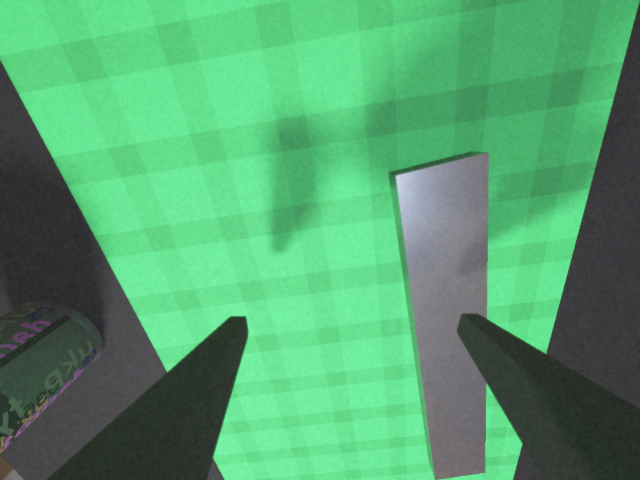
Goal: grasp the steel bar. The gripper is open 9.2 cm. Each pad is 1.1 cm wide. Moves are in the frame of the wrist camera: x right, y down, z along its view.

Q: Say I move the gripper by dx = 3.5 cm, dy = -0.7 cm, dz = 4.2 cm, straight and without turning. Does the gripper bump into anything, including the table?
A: Yes
